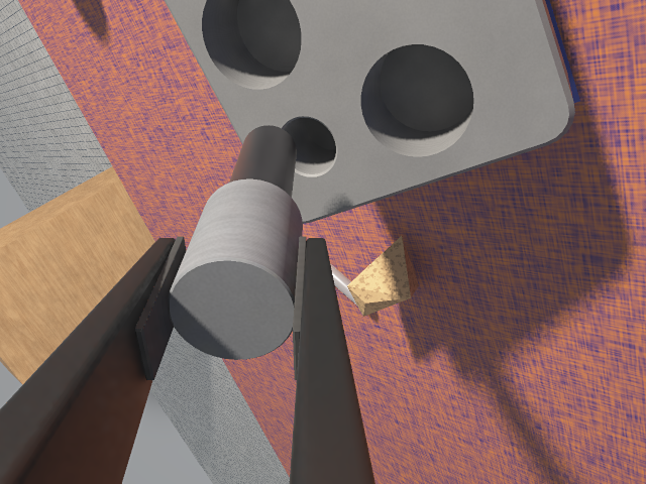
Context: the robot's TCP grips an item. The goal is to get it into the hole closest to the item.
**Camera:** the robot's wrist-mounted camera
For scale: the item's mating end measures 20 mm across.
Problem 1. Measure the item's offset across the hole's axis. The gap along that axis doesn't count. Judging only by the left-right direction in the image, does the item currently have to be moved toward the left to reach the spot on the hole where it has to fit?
No
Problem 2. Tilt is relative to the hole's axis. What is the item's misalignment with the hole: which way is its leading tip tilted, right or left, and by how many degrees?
Left, 19 degrees
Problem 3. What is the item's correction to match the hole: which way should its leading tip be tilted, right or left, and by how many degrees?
Right, 19 degrees
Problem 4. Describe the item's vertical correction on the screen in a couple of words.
Move it down
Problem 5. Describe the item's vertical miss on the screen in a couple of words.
Too far up
